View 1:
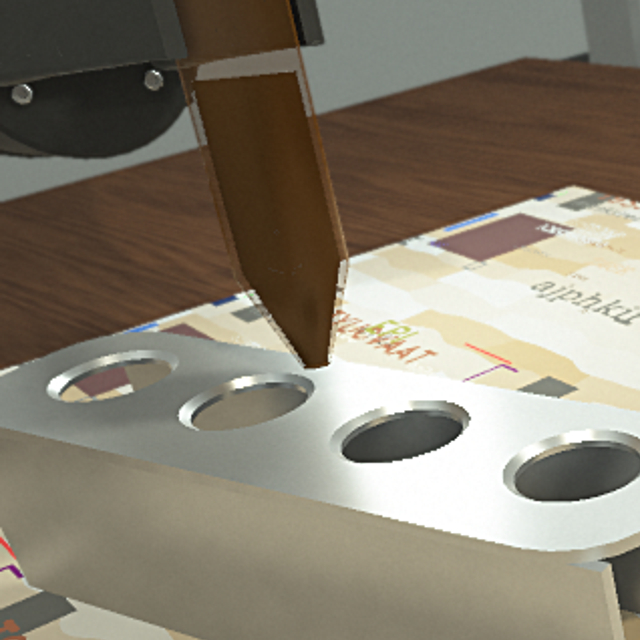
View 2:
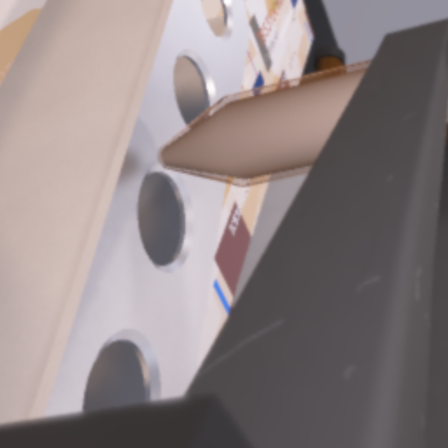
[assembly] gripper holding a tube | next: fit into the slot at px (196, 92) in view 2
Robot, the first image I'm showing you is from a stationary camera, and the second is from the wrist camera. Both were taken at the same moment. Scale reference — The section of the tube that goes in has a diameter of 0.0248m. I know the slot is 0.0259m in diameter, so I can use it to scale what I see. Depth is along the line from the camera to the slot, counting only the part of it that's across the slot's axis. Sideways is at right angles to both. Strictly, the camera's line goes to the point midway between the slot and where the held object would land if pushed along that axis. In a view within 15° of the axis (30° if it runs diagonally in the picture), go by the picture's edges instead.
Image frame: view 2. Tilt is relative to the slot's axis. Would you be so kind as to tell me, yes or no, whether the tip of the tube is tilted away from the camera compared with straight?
Yes
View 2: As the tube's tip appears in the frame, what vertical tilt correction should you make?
Tip tilted up
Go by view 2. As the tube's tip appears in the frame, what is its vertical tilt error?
Tip tilted down
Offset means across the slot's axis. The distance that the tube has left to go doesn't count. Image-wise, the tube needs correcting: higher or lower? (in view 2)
Higher
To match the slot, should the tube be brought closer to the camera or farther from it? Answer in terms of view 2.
Farther
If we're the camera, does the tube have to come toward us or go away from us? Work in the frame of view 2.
away from us
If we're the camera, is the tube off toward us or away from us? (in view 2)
toward us
